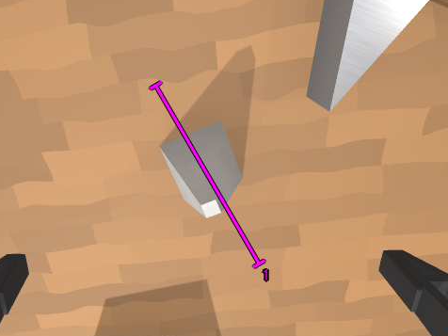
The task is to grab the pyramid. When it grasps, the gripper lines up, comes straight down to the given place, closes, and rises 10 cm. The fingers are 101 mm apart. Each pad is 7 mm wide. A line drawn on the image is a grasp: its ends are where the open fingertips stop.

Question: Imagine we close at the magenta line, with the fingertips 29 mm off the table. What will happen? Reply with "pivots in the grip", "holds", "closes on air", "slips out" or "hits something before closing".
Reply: holds
